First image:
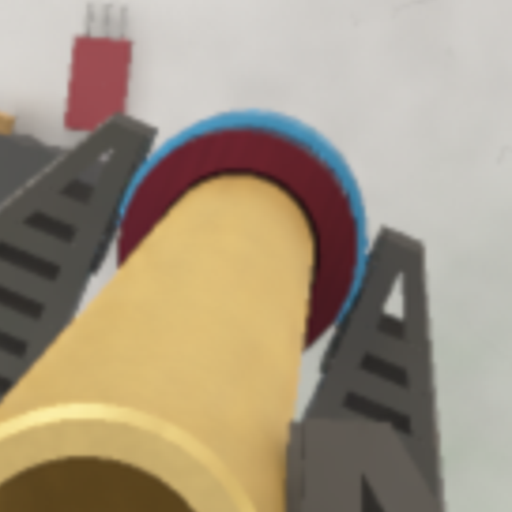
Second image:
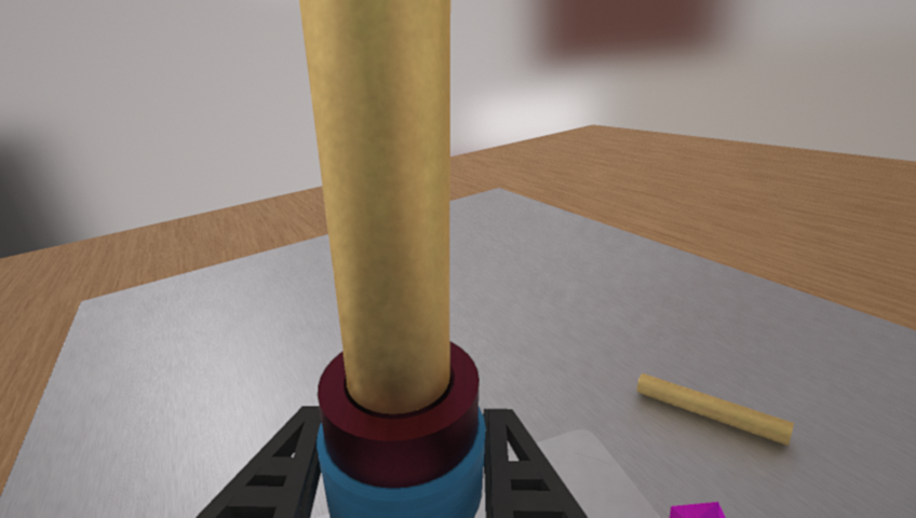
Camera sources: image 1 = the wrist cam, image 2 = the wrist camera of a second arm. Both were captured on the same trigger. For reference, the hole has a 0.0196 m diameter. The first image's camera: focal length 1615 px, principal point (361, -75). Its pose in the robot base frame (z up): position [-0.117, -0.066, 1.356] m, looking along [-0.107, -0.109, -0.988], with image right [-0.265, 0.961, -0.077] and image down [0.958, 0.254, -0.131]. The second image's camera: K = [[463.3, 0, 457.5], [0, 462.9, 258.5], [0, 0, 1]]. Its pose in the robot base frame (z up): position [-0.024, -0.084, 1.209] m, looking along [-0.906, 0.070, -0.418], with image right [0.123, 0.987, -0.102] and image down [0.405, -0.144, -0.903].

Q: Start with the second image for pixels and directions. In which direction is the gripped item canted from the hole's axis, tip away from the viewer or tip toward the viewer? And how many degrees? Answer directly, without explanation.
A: Away, 0.7 deg
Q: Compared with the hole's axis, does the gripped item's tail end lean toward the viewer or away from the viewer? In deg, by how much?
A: Toward, 0.7 deg
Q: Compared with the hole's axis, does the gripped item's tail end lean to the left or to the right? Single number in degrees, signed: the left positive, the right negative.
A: -0.1
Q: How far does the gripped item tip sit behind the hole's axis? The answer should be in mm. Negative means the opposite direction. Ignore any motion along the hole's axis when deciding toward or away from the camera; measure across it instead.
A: 0
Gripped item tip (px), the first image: (235, 253)
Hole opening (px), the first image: (237, 251)
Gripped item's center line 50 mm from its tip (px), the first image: (201, 330)
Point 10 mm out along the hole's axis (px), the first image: (232, 262)
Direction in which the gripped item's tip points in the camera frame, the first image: [-0.01, 0.06, 1.00]
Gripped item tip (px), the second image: (398, 376)
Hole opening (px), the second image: (399, 377)
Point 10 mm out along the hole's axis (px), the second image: (397, 333)
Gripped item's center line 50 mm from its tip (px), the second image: (382, 94)
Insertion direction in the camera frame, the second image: [-0.01, 0.90, 0.44]
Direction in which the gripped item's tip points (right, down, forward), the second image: [-0.01, 0.89, 0.45]
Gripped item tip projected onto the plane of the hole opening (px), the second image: (399, 378)
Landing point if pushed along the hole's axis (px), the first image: (236, 252)
